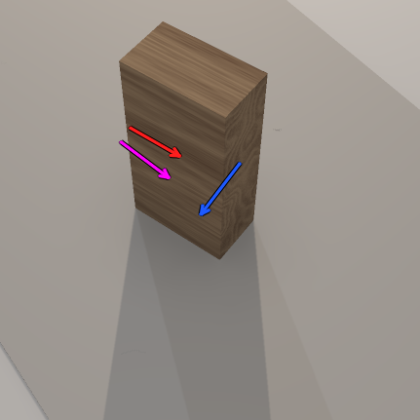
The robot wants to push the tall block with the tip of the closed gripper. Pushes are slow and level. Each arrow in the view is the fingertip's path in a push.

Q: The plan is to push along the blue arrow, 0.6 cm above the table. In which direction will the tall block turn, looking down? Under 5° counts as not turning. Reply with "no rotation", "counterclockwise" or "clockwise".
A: clockwise
